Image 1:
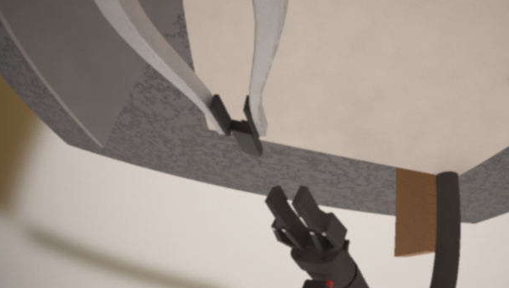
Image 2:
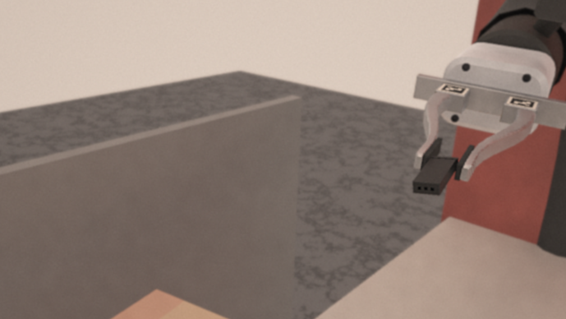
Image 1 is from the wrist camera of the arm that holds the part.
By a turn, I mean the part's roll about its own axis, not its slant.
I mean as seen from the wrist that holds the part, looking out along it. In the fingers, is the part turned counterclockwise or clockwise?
clockwise
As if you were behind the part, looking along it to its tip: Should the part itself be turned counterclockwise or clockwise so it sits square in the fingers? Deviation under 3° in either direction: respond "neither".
counterclockwise
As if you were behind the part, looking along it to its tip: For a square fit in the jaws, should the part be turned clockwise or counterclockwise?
counterclockwise
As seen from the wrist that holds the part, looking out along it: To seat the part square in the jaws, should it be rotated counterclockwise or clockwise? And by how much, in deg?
counterclockwise, 11°
